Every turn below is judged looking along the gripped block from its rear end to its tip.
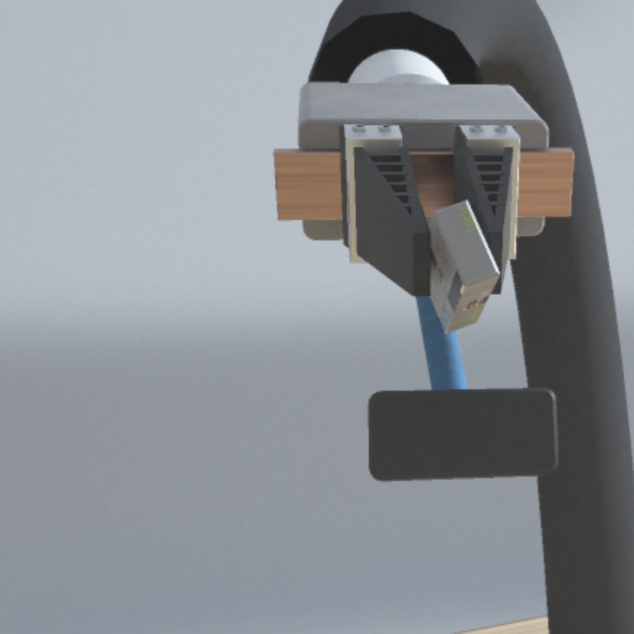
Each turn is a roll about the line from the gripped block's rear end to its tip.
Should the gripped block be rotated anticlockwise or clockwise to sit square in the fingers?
anticlockwise
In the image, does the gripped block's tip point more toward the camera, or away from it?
toward
